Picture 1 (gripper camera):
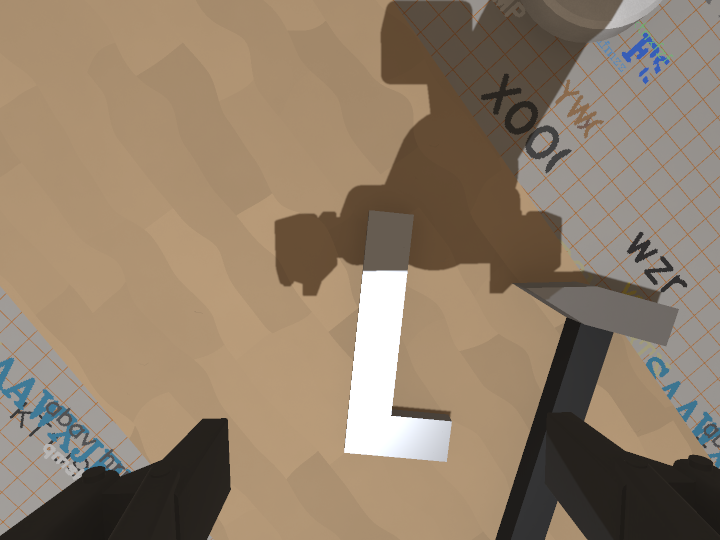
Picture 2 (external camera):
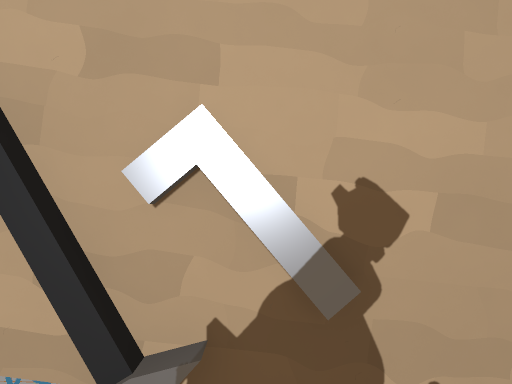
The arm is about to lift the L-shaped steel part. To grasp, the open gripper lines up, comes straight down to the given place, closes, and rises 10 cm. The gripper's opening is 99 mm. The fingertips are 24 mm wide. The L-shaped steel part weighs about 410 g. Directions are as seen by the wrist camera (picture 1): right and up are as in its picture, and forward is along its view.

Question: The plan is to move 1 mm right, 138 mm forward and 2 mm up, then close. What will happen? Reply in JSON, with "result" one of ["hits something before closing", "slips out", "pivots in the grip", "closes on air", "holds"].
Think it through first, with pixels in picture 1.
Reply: Open fingertips: (297, 356) and (452, 354)
Their height above the table: 3 mm
Way in: clear.
The fingers overlap it by 7 mm from their tips.
Width at the pads: 29 mm
Once gripped, the pads press on it head-on.
Weight: about 410 g
Center of mass: (385, 355), 7 mm horizontally from the middle of where it's gripped
The pads can hold that.
Answer: {"result": "holds"}

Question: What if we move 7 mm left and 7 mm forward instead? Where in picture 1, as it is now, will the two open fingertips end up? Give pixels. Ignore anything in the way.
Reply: (213, 446) and (515, 440)

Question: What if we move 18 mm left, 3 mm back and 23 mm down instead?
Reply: (169, 535) and (492, 528)

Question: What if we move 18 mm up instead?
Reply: (229, 397) and (545, 392)

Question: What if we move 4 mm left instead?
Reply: (218, 454) and (534, 448)

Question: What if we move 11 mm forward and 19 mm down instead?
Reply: (239, 497) and (531, 491)
